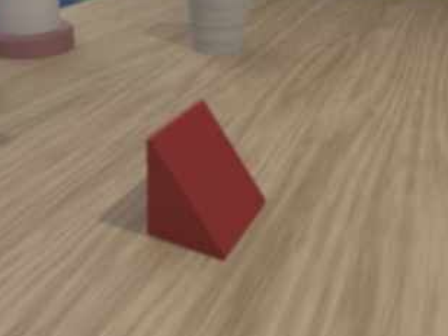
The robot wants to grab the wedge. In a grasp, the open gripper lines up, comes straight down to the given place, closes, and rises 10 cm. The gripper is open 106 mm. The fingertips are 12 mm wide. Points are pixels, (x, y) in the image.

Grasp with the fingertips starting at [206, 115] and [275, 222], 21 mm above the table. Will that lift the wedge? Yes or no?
No
